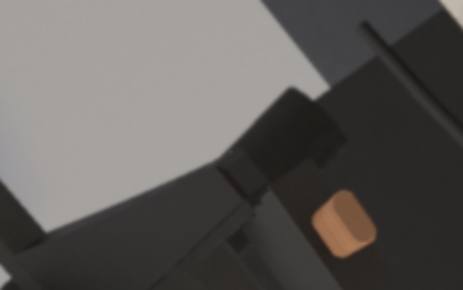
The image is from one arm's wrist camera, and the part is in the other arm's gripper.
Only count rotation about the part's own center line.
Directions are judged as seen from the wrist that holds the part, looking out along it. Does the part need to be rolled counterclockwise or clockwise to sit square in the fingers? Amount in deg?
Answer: 5 deg clockwise
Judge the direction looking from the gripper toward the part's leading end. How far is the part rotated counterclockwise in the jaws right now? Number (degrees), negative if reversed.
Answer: 5
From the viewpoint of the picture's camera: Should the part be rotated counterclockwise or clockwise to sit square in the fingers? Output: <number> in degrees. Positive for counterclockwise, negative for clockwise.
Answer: 5
